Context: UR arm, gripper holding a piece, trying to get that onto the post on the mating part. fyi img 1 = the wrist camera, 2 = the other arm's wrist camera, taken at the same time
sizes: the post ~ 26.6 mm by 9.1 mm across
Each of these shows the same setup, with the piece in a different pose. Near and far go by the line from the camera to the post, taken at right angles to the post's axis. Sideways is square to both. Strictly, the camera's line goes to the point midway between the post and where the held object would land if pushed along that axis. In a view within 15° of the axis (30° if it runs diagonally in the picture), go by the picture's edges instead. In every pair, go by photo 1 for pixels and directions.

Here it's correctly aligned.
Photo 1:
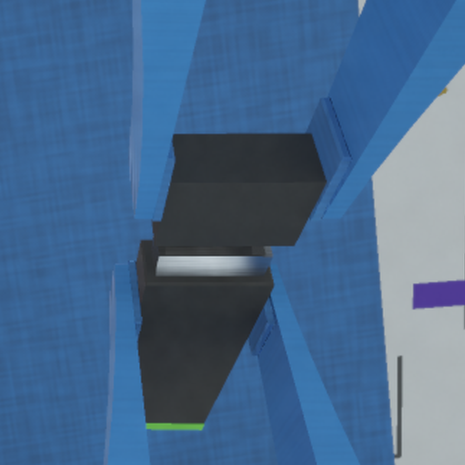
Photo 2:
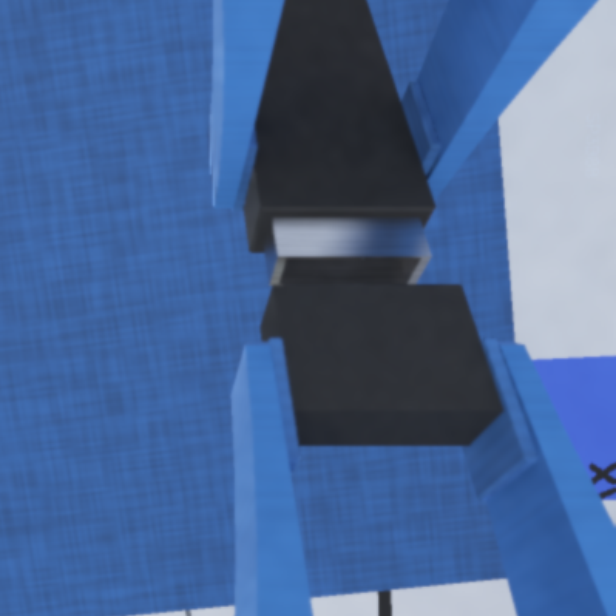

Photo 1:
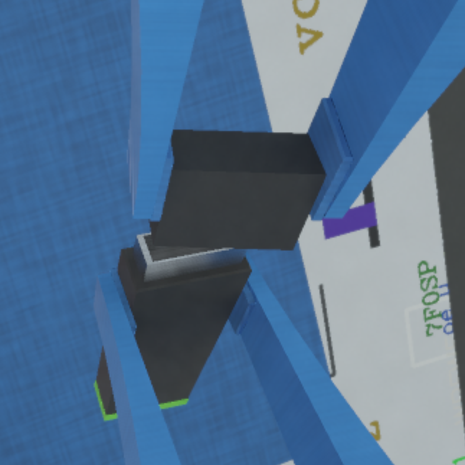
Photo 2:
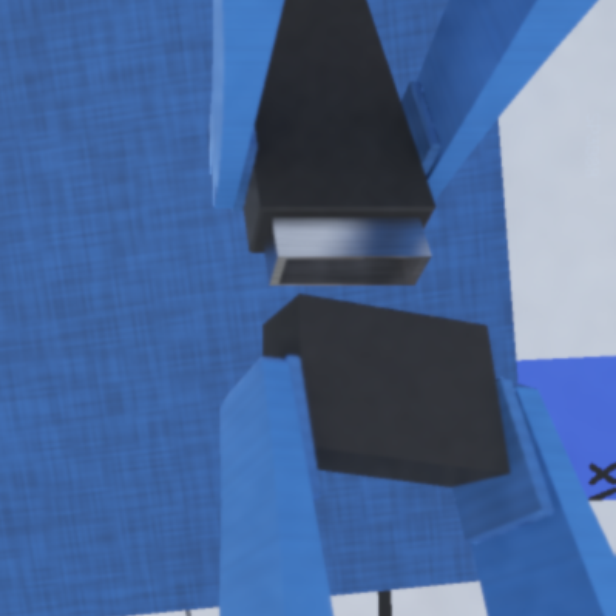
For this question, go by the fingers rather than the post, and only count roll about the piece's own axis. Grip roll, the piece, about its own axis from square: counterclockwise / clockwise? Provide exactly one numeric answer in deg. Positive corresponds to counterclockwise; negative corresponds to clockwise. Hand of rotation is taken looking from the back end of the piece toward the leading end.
0.3
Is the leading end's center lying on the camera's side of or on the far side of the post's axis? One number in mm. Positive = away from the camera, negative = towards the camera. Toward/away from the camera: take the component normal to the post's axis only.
-4.9
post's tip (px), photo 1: (192, 240)

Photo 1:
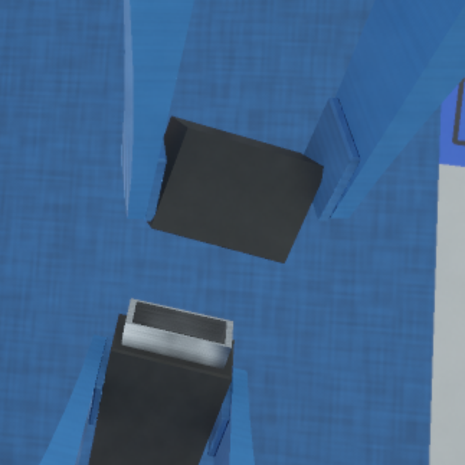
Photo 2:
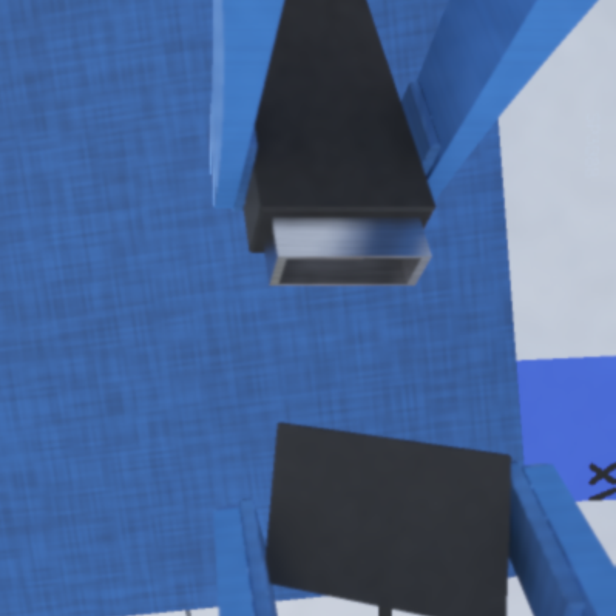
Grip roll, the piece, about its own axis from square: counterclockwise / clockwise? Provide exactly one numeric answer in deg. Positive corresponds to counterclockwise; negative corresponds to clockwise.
4.4
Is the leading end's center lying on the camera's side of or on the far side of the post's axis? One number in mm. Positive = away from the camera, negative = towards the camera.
-1.9
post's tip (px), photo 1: (179, 322)

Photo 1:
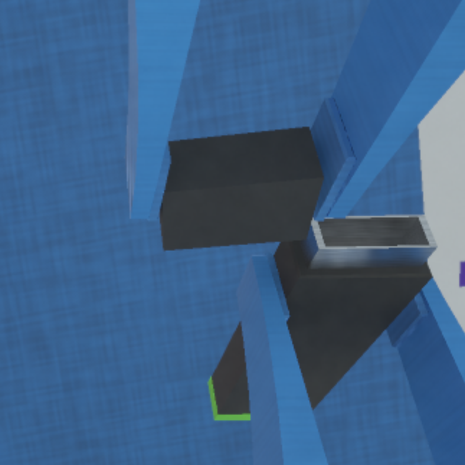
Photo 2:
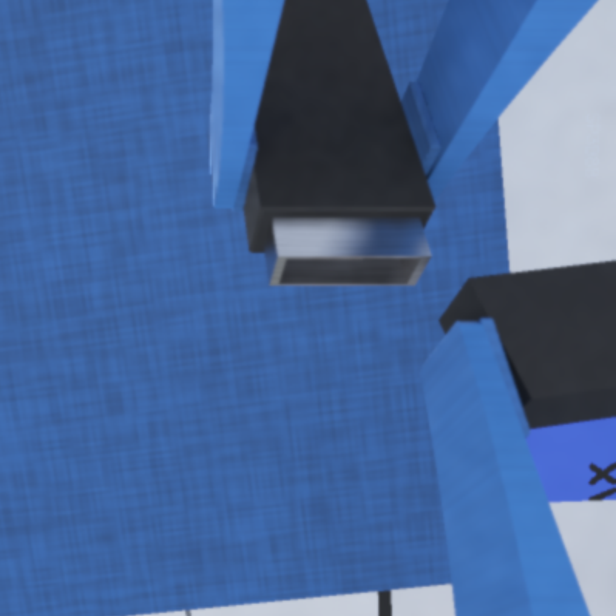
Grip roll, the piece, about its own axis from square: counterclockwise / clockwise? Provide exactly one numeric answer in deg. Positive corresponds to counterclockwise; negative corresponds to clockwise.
0.0
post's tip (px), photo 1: (372, 231)

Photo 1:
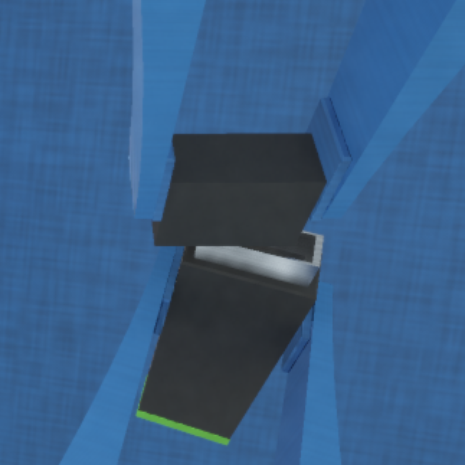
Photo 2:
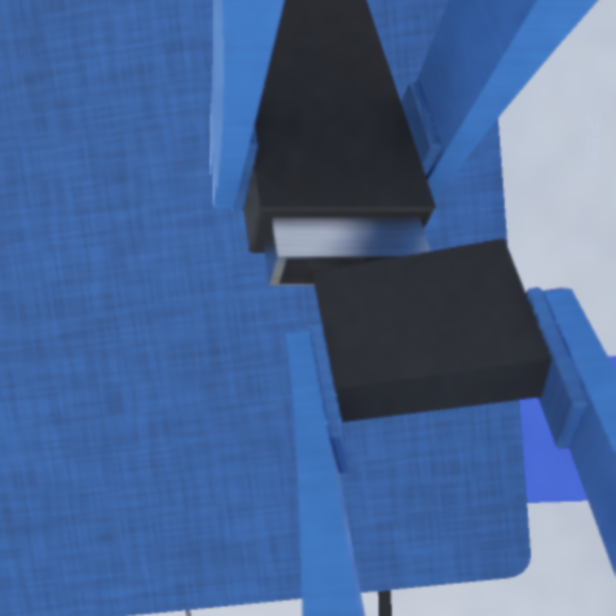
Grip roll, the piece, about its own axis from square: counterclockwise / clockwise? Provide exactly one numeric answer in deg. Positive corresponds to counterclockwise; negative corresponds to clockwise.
0.0
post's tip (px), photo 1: (261, 236)
